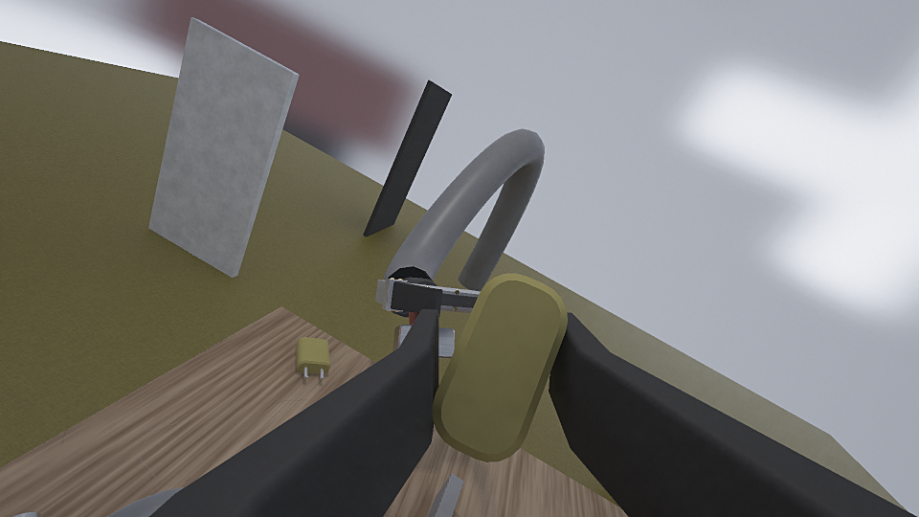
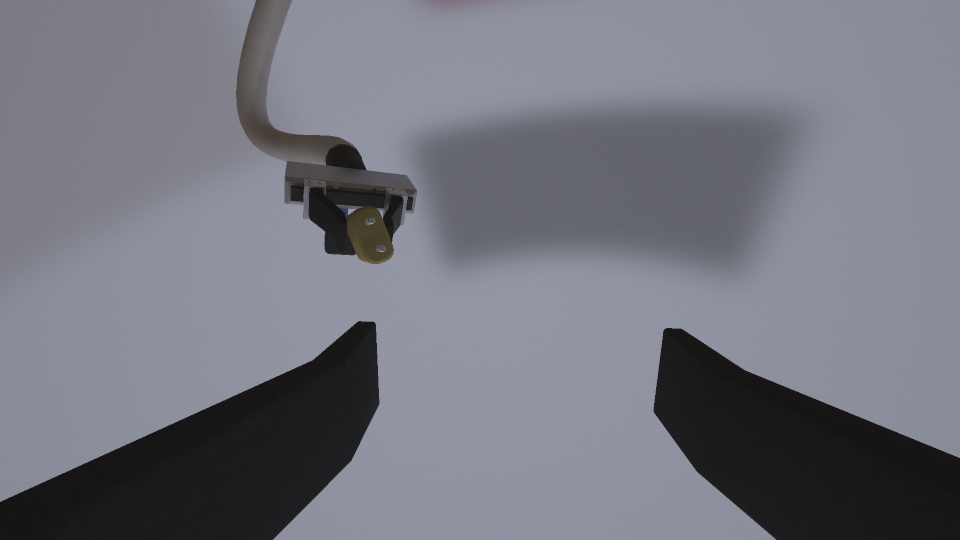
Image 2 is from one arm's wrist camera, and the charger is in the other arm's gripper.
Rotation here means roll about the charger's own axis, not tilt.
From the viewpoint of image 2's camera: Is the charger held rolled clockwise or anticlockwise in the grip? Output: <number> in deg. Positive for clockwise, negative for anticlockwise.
-23
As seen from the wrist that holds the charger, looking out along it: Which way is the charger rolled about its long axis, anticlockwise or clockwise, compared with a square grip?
Clockwise
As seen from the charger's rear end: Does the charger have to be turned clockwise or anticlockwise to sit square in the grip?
Anticlockwise
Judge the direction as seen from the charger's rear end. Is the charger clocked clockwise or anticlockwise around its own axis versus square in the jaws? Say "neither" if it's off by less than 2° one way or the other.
Clockwise
